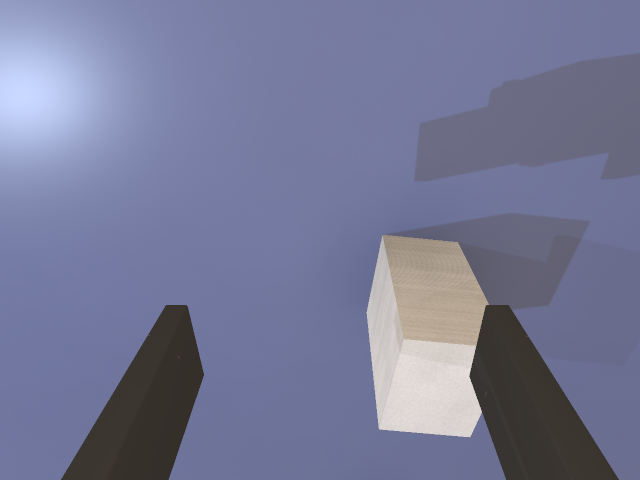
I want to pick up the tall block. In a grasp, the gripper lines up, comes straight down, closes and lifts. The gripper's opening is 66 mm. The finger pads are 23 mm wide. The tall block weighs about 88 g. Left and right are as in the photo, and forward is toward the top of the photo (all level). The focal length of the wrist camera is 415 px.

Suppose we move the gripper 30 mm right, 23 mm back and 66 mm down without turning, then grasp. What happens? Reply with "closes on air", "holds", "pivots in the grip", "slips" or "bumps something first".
holds
